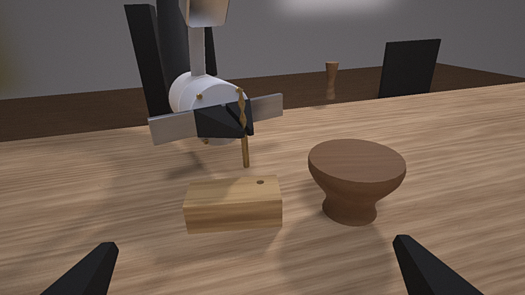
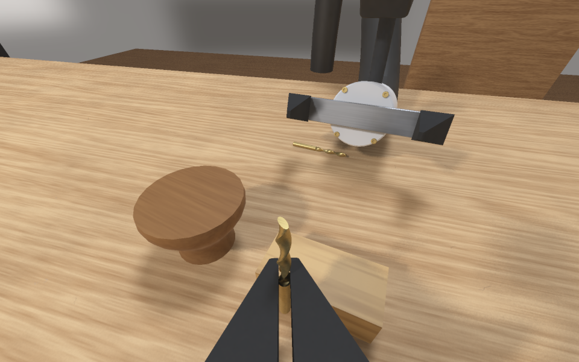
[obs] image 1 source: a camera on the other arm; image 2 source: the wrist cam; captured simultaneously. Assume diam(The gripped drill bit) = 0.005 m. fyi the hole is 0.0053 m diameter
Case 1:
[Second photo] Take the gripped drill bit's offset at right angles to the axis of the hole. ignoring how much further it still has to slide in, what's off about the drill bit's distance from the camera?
it's too close
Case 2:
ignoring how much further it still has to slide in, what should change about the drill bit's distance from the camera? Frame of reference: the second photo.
make it farther
